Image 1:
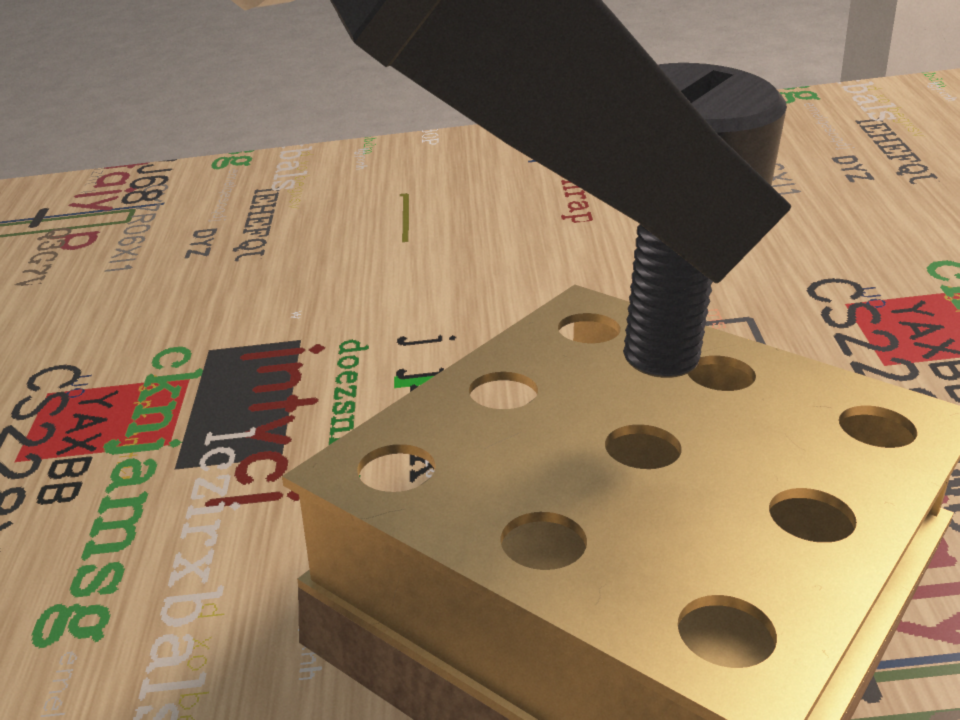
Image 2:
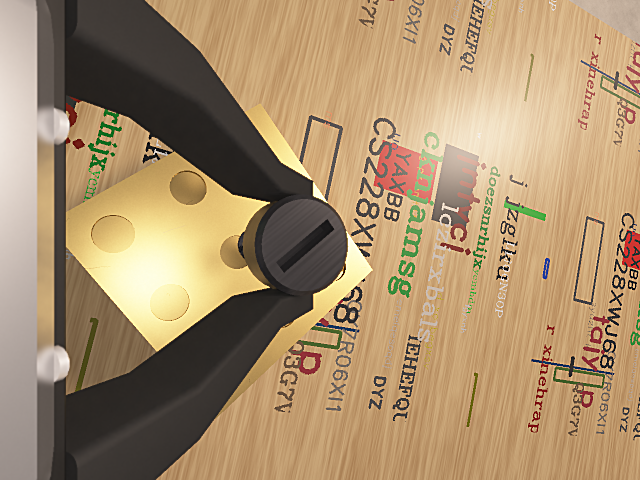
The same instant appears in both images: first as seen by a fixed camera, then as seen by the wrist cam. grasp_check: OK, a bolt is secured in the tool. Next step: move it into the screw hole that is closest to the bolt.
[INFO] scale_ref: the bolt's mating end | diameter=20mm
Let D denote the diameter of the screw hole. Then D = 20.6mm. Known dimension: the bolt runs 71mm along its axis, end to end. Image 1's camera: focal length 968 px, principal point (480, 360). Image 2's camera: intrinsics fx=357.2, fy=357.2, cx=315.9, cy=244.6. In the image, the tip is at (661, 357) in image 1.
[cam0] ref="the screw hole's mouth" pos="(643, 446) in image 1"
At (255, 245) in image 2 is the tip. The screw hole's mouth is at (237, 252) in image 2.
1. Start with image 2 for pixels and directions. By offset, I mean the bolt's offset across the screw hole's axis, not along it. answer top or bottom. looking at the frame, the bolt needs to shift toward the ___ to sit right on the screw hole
bottom

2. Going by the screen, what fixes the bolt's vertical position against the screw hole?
Bring it lower
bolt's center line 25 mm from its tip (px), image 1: (672, 274)
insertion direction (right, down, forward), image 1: [0.01, 0.86, 0.51]
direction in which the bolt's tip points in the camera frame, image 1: [0.00, 0.81, 0.59]
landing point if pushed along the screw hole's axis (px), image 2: (243, 248)
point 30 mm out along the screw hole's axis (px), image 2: (249, 248)

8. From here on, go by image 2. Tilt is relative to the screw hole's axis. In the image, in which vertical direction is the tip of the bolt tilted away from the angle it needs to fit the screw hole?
Up

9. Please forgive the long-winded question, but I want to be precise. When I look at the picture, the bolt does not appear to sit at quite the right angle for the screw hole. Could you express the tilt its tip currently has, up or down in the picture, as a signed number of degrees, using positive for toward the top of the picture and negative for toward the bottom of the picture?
+5°
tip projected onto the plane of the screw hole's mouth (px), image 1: (653, 439)
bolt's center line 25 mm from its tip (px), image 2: (268, 245)
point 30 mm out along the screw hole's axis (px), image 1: (651, 350)
